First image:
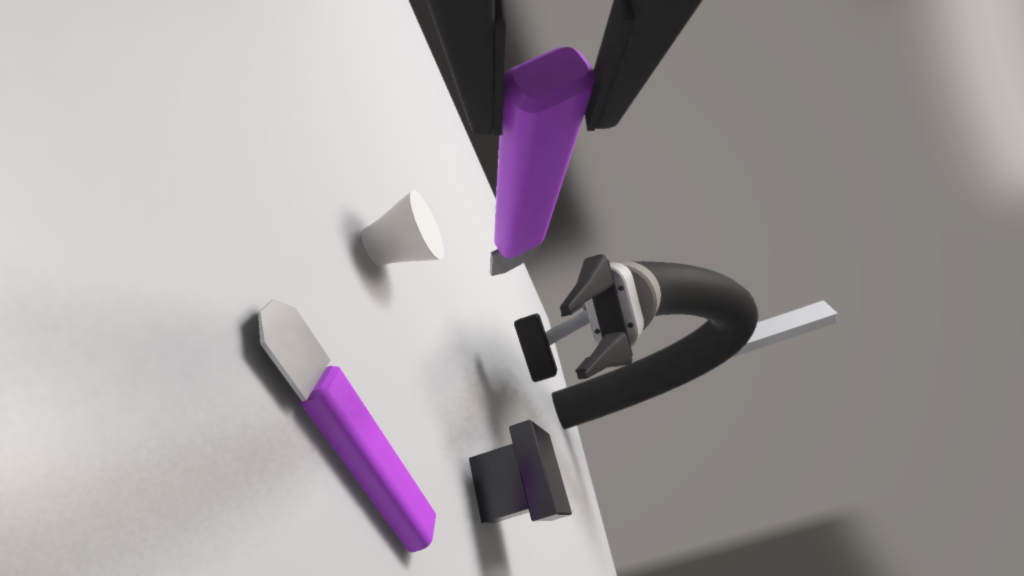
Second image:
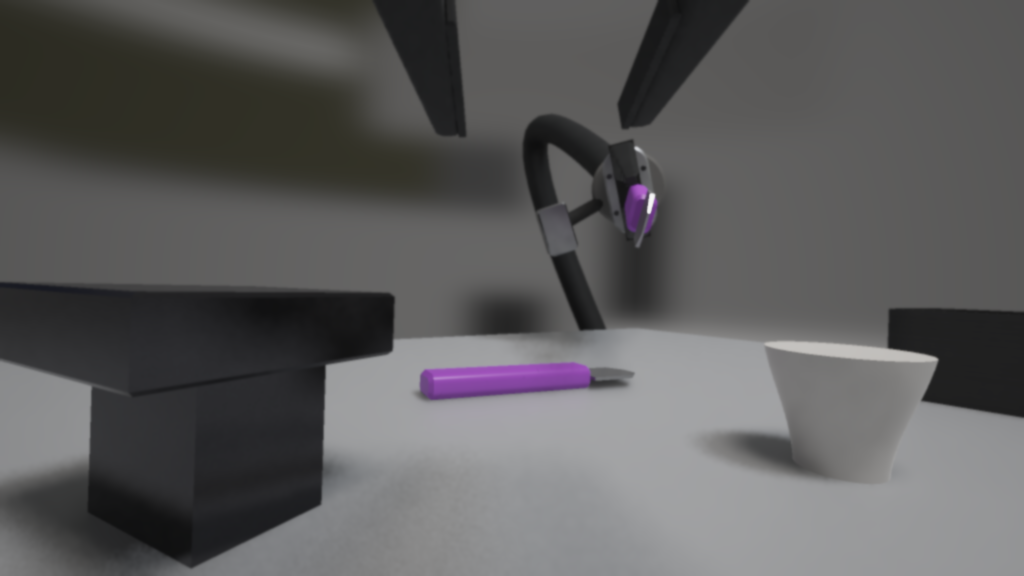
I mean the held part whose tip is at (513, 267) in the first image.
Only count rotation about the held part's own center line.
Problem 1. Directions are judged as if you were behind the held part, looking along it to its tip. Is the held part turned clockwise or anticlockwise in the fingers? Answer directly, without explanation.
Anticlockwise

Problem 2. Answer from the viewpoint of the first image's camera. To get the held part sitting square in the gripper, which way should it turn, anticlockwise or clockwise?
Clockwise

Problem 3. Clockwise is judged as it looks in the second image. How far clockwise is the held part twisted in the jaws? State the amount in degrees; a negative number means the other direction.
+26

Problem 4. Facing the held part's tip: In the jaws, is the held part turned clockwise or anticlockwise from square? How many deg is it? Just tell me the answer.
Clockwise, 26 degrees
